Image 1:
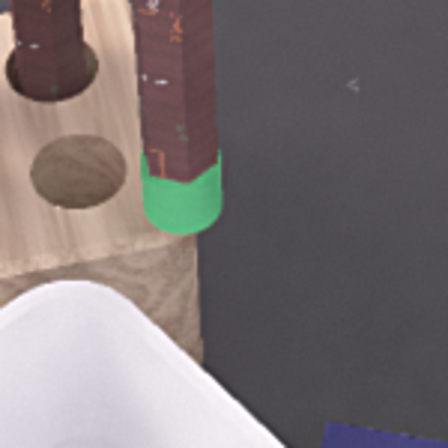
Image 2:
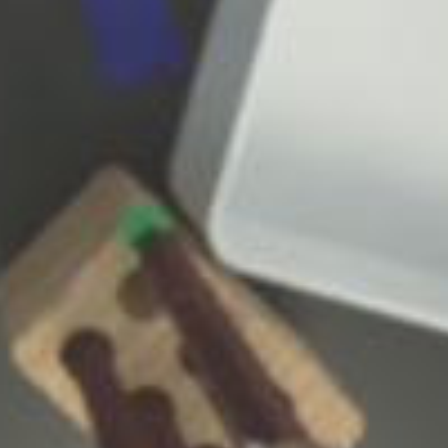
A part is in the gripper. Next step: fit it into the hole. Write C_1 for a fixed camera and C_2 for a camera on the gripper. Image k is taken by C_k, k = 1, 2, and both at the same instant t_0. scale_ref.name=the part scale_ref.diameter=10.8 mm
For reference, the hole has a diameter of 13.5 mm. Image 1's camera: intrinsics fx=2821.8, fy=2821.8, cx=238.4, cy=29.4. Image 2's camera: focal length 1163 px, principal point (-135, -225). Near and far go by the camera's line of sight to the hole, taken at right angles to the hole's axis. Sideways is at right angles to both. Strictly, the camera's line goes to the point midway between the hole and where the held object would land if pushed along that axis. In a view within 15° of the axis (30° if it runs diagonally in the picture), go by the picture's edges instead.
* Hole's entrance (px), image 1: (78, 171)
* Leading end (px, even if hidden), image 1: (182, 207)
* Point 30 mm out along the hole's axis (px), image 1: (64, 27)
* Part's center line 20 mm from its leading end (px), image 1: (177, 113)
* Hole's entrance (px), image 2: (145, 294)
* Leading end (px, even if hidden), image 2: (142, 226)
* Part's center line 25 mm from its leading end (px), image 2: (170, 272)
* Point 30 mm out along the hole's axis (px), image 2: (180, 358)
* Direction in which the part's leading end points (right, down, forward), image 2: [0.00, 0.00, 1.00]
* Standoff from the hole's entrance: 1.9 mm
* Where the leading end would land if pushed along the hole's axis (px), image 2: (140, 223)
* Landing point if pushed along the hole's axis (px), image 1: (183, 215)
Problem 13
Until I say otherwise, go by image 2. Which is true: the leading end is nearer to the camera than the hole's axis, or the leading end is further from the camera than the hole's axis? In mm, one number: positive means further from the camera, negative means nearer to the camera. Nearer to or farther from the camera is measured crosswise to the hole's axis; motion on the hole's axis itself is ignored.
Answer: -15.0
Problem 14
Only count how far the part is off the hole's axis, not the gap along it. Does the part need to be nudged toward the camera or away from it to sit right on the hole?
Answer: Away from it
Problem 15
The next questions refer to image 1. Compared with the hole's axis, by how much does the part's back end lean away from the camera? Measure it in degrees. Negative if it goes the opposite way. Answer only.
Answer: 0
